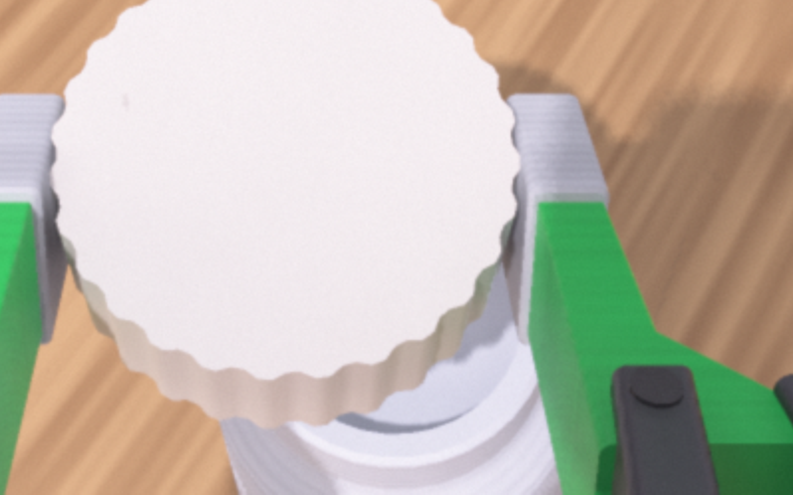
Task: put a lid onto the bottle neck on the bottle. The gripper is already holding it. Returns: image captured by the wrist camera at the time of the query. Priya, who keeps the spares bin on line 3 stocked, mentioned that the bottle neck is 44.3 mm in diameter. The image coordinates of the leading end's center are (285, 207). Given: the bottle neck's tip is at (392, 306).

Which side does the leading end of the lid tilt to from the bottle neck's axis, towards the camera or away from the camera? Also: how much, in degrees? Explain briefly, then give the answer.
If it were straight, the lid would be seen about 29° from end-on
It's seen about 25° from end-on
Its top leans 29 - 25 = 4° towards the camera, so its leading end points away from the camera
So: away, 4 degrees

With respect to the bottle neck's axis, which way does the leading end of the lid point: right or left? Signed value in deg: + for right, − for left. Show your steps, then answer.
Leading end at (285, 207)
10 mm back along its center line: (285, 167)
If it were straight, that would be at (278, 162)
The difference has a component of 5.9 px right
At about 9.02 px/mm, that's 5.9 / 9.02 = 0.7 mm
Its top leans asin(0.7 / 10) = 4° that way, so its leading end points left
So: -4

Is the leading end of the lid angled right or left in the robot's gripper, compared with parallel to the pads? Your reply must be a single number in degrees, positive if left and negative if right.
0

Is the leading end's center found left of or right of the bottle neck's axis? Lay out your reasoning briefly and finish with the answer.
Leading end at (285, 207), bottle neck at (392, 306)
Gap along the axis ≈ 43.4 mm
Pushed straight on, it lands at (308, 363)
Its miss has a component of 89.4 px left
Scale that way ≈ 7.17 px/mm
Offset = 89.4 / 7.17 = 12.5 mm
So: left

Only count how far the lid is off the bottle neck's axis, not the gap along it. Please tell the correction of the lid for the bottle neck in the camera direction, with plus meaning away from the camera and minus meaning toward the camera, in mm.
+7.2 mm

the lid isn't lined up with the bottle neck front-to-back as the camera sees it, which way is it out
forward, toward the camera
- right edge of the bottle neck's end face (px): (542, 292)
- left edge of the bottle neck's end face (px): (243, 319)
